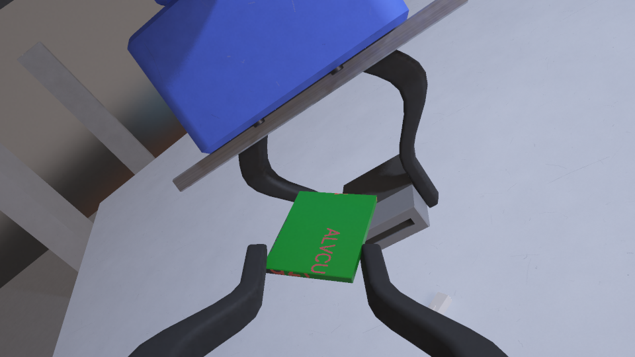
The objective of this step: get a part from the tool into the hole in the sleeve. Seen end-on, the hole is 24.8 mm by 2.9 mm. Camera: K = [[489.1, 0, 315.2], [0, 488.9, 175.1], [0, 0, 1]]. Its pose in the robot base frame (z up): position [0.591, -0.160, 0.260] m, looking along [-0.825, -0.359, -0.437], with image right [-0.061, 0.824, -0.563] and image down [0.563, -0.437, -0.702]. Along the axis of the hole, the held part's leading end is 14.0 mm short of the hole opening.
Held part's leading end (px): (337, 195)
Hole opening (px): (381, 236)
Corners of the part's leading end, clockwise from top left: (299, 190), (376, 195), (377, 200), (301, 195)
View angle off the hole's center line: 36°
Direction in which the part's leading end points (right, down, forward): [0.28, -0.60, 0.75]
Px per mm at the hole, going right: 2.9
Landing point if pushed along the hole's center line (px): (341, 172)
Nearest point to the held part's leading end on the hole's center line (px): (381, 262)
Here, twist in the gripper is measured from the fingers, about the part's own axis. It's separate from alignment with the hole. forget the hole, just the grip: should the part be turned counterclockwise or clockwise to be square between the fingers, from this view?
clockwise
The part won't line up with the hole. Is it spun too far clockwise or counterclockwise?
It's spun 29° too far clockwise.
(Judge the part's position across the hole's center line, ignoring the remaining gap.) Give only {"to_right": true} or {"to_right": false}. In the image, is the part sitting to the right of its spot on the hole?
{"to_right": false}
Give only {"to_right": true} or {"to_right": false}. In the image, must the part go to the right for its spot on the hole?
{"to_right": true}
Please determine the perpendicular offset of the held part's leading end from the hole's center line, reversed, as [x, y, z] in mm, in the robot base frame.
[2.8, -1.4, -28.4]
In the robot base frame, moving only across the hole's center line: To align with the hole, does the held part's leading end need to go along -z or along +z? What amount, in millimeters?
-z, 28.4 mm
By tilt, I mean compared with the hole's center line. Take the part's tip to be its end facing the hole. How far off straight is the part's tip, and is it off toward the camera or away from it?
9°, toward the camera
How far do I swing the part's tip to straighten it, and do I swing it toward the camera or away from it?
9°, away from the camera
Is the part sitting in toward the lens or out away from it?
in
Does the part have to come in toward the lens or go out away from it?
out
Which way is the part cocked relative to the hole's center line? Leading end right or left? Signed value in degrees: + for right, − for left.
10
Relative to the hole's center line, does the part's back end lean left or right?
Left
